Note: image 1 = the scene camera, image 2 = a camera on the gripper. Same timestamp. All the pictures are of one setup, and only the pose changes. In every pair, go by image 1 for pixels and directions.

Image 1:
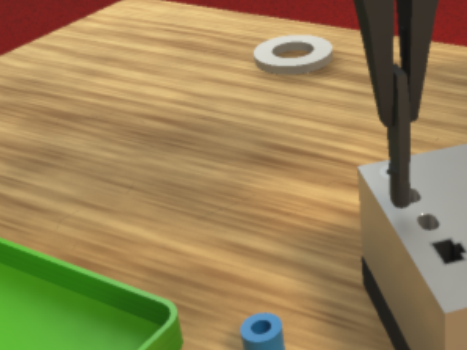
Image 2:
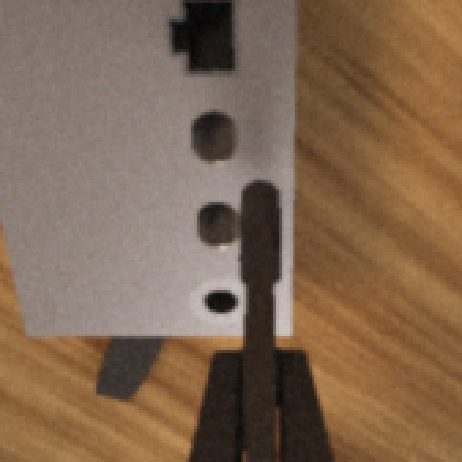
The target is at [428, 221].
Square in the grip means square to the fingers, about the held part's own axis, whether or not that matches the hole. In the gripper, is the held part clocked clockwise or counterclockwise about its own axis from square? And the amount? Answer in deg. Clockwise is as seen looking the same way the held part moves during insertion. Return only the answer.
0 degrees
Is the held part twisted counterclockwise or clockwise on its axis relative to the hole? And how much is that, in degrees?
0 degrees
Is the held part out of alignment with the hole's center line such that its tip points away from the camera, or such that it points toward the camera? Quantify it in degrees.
0 degrees
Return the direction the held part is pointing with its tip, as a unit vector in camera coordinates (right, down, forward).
[0.02, 0.88, 0.48]

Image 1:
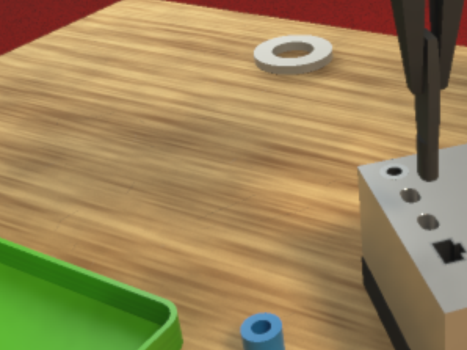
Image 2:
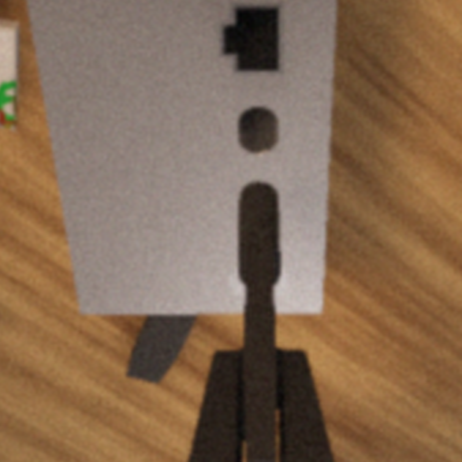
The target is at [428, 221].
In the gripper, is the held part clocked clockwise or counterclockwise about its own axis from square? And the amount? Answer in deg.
0 degrees
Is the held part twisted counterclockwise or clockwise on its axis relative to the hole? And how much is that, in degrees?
0 degrees
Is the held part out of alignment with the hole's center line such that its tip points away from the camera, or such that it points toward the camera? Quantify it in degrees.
0 degrees
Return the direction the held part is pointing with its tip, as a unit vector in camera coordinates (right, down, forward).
[0.02, 0.87, 0.48]

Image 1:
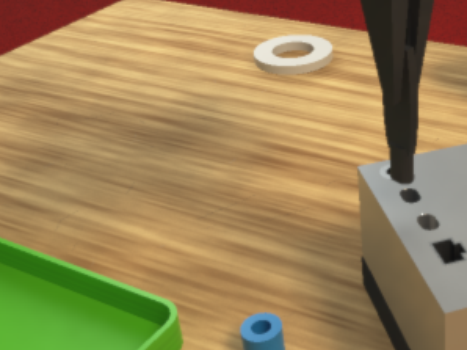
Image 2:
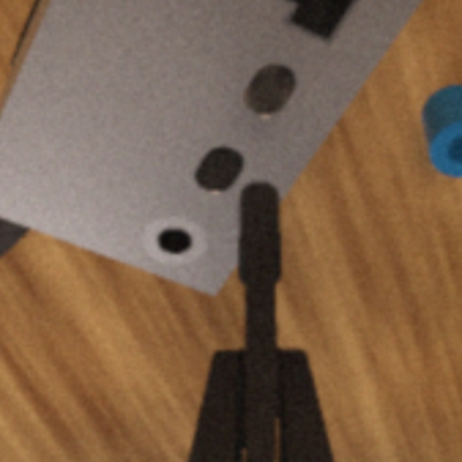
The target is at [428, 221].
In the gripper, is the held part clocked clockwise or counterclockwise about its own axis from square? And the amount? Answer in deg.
Clockwise, 1 degree
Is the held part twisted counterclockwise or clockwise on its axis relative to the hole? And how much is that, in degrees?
Counterclockwise, 27 degrees
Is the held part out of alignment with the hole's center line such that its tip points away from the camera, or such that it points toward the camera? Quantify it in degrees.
0 degrees
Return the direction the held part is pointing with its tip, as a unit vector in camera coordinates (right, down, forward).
[0.02, 0.87, 0.48]

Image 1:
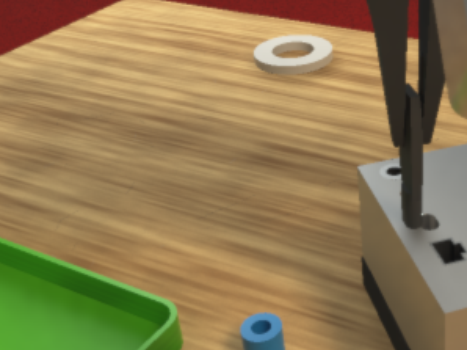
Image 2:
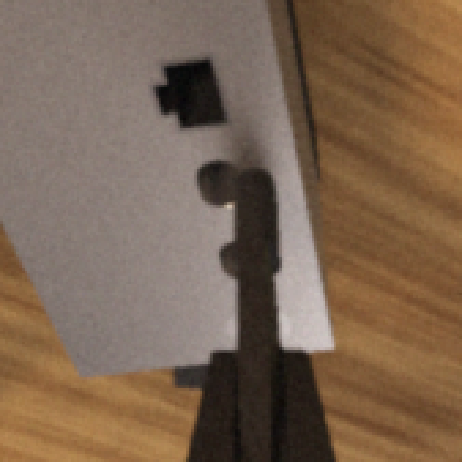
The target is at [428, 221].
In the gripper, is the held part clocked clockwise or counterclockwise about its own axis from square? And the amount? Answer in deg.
Counterclockwise, 9 degrees
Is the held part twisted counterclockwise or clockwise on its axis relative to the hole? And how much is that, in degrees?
0 degrees
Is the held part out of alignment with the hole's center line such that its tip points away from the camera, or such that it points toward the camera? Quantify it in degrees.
0 degrees
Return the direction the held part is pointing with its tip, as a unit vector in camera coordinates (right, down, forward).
[0.02, 0.87, 0.48]

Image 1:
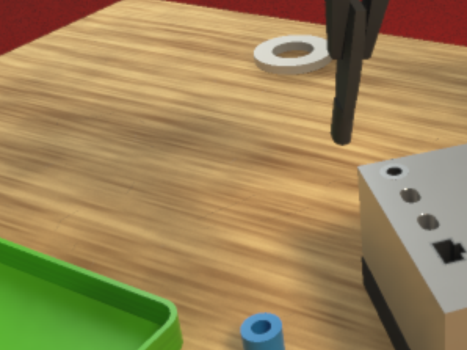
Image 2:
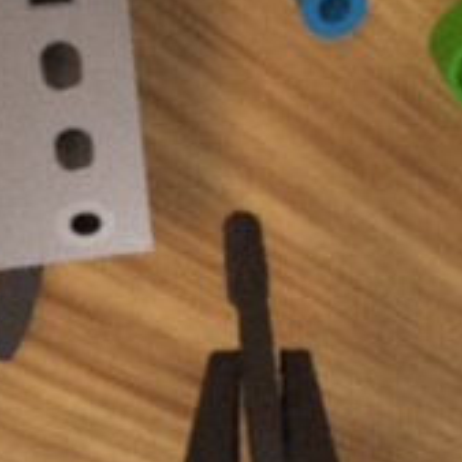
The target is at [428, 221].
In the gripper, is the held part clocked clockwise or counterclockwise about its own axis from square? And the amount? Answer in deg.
Counterclockwise, 1 degree
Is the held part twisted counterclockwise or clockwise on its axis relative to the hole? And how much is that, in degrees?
0 degrees
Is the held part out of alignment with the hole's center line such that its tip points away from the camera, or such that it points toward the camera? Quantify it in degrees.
Away, 8 degrees
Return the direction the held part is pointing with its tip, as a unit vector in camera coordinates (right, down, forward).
[-0.14, 0.79, 0.60]
